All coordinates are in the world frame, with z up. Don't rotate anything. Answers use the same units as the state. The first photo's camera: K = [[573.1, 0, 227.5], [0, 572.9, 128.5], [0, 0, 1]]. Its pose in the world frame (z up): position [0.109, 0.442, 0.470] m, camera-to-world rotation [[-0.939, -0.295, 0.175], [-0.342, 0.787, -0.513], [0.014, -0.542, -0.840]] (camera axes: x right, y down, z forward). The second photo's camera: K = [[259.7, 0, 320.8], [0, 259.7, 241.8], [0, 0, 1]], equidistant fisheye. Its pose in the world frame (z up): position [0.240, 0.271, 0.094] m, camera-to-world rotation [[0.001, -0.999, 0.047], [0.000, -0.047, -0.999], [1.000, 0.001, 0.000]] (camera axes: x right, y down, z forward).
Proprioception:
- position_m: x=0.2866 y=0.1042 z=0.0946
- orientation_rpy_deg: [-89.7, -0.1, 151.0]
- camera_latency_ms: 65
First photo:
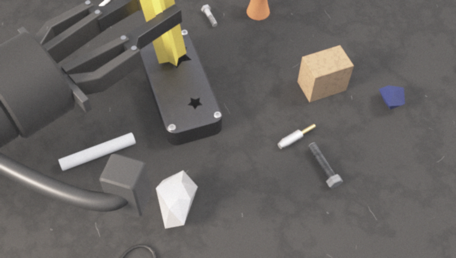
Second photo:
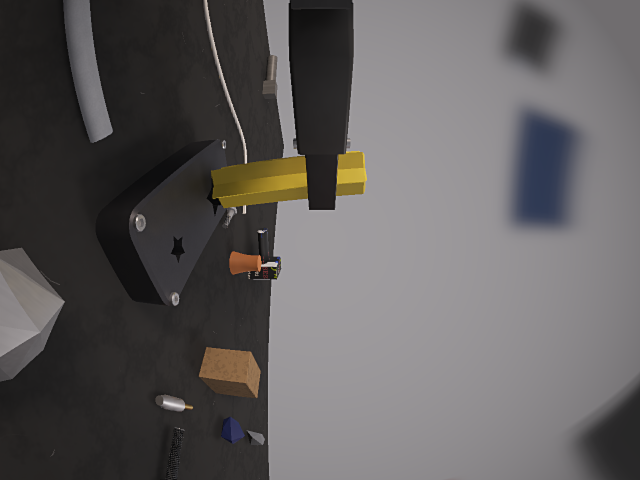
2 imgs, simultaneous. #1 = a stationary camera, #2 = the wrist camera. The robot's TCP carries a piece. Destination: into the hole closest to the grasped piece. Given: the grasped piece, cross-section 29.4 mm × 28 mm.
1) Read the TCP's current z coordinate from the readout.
0.0946 m

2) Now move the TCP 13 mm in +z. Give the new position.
x=0.2866 y=0.1042 z=0.1076
